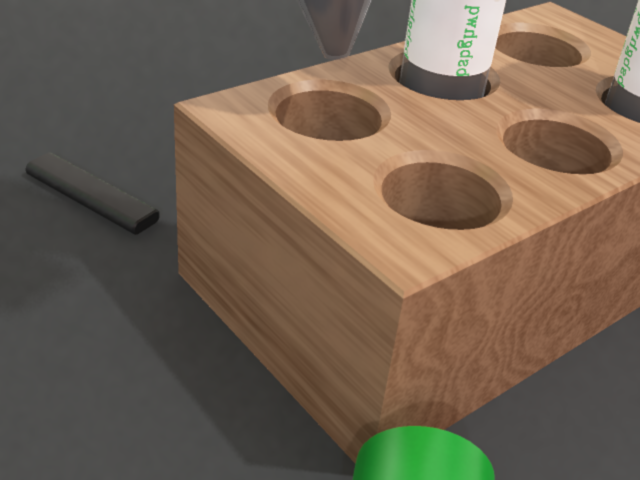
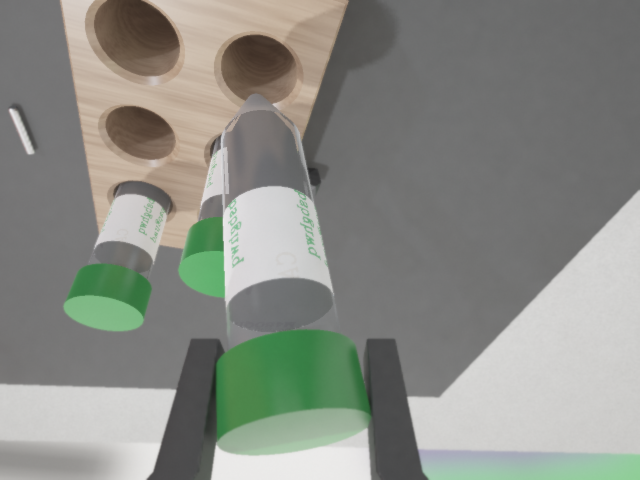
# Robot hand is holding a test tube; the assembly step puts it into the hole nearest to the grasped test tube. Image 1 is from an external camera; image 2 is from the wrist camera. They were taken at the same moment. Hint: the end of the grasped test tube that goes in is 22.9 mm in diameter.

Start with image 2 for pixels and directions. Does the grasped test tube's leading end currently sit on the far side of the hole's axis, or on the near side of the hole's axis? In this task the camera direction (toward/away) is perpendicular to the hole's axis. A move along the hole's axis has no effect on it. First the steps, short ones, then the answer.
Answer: Image 2: tip at (256, 101), hole at (259, 75)
Image 1: tip at (336, 55), hole at (329, 108)
Let g be the gap along the axis, d the offset away from image 2's camera, and s the offset to the right in image 2
s ≈ 0.4 mm
In image 2 it looks 7.8 mm out along the axis: 0.53 g + 0.85 d = 7.8
In image 1 it looks 12.1 mm out along the axis: 0.88 g + 0.33 d + 0.35 s = 12.1
Solving: g = 13.2 mm, d = 0.9 mm
Answer: Far side

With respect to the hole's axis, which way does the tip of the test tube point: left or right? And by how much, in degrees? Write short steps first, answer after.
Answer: Tip at (256, 101)
50 mm back along its center line: (270, 221)
If it were straight, that would be at (237, 222)
The difference has a component of 32.3 px right
At about 4.11 px/mm, that's 32.3 / 4.11 = 7.9 mm
Its tail end leans asin(7.9 / 50) = 9° that way, so its tip points left
Answer: Left, 9°
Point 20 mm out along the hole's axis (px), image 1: (337, 29)
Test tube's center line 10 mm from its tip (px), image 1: (335, 12)
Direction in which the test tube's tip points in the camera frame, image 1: [0.04, 0.85, 0.53]
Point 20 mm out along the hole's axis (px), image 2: (253, 111)
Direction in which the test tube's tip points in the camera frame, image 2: [-0.16, -0.78, 0.60]
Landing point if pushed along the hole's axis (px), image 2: (259, 78)
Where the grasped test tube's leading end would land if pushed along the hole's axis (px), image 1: (331, 106)

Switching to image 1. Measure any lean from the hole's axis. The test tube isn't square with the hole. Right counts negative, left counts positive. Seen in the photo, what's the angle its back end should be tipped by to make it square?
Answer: -8°

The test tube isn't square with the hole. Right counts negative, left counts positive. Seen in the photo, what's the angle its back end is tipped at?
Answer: 8°
